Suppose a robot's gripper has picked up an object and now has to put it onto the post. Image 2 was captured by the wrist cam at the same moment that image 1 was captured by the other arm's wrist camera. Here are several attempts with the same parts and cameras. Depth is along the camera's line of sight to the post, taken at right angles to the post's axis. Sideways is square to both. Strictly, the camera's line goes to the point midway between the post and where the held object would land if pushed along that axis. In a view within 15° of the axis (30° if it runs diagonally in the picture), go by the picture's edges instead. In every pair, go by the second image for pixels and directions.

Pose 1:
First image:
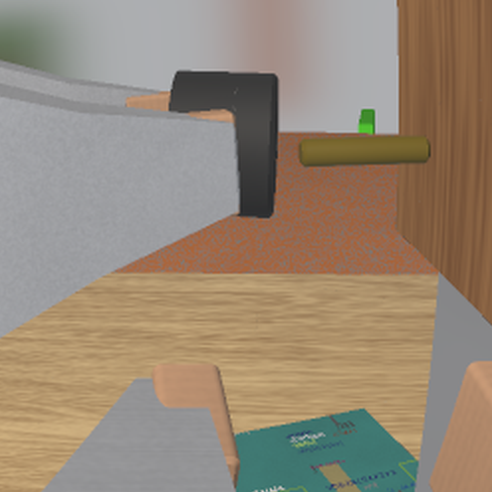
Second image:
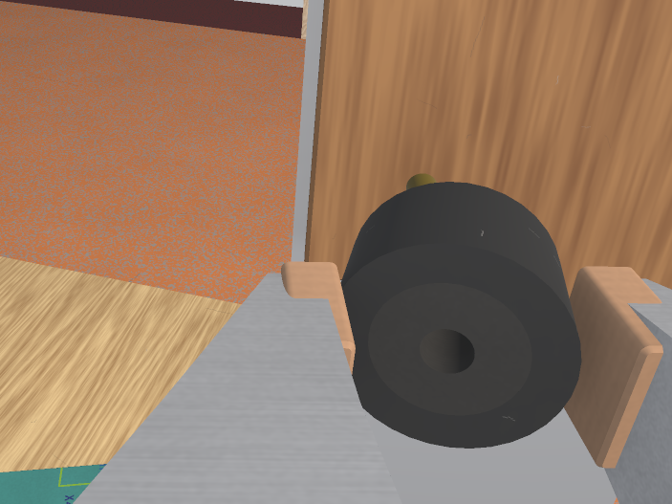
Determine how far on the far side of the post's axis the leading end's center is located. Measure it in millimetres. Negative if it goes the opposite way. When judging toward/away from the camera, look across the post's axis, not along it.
-1
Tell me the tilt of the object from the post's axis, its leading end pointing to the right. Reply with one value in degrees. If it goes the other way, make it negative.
9
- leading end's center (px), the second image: (451, 271)
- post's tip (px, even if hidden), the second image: (443, 262)
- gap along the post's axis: 5 mm

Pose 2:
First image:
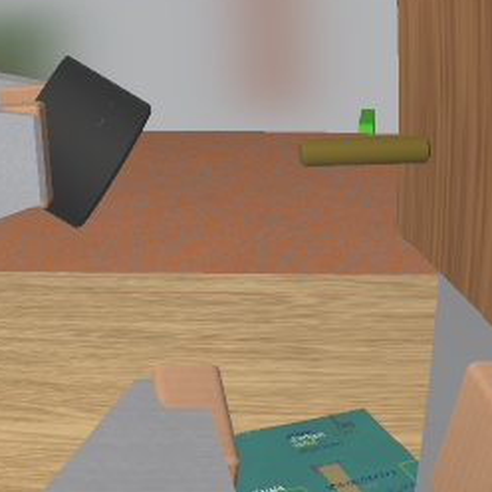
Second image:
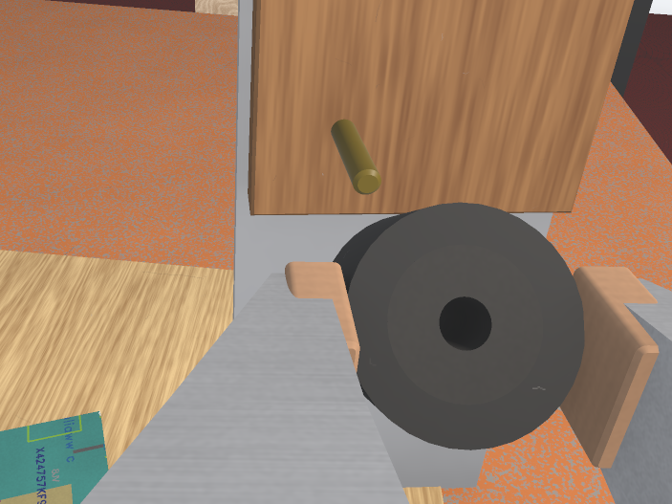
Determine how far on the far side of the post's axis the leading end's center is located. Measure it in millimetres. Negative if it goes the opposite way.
1
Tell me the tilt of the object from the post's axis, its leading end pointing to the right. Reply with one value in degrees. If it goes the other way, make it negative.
-14
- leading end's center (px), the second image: (416, 310)
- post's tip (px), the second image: (367, 184)
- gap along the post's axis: 36 mm

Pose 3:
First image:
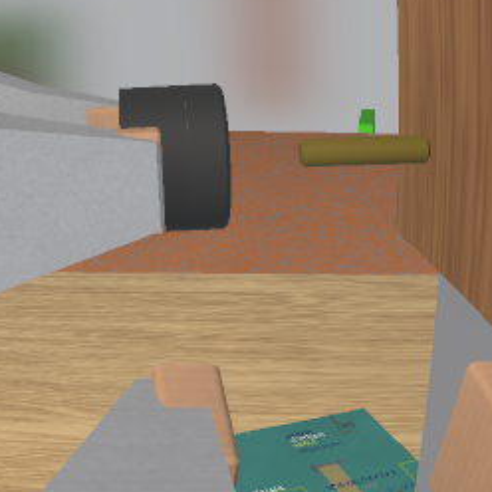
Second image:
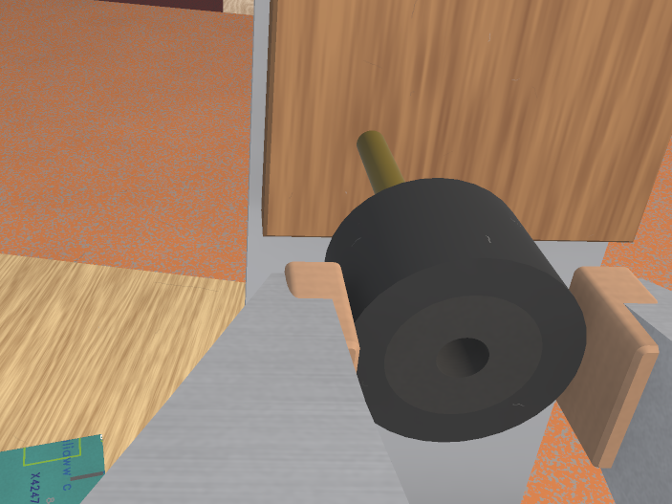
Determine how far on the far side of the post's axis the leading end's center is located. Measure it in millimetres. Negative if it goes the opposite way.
0
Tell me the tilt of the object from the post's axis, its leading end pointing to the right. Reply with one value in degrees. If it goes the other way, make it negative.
0
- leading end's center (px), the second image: (421, 262)
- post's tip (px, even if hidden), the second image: (398, 209)
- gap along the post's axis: 15 mm

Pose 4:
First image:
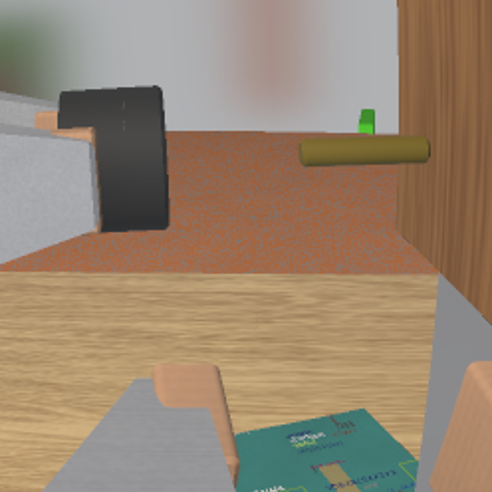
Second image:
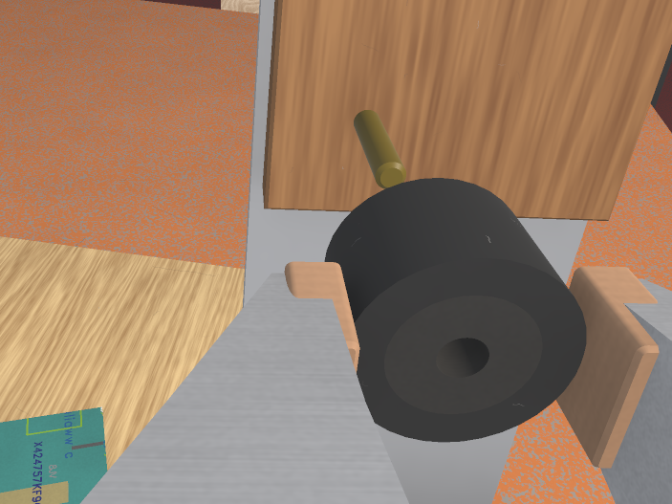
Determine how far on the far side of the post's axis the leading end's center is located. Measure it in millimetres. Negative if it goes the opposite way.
-1
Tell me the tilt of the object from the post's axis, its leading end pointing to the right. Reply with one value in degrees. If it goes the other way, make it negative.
0
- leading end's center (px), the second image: (421, 262)
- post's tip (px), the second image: (391, 177)
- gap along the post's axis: 26 mm

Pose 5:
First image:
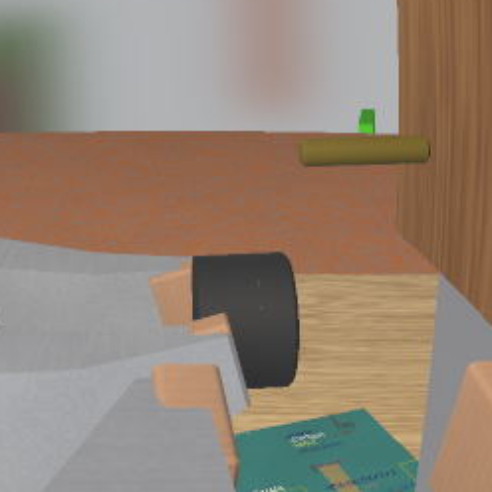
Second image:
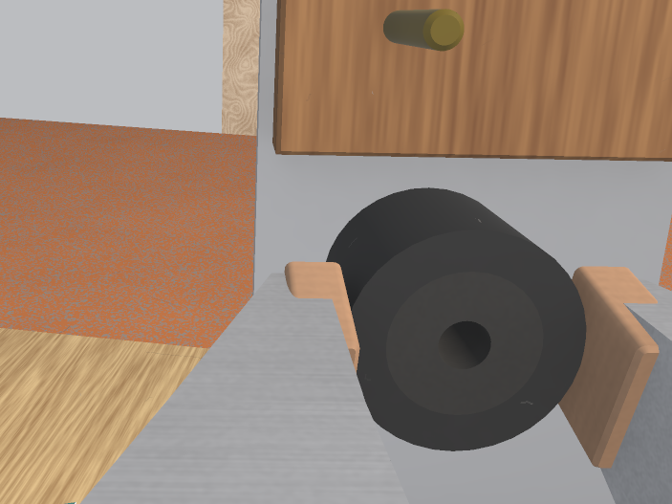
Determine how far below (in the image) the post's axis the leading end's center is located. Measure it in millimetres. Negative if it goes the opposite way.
35
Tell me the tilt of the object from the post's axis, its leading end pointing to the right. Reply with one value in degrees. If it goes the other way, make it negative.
0
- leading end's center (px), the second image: (418, 280)
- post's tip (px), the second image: (445, 30)
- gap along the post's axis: 2 mm
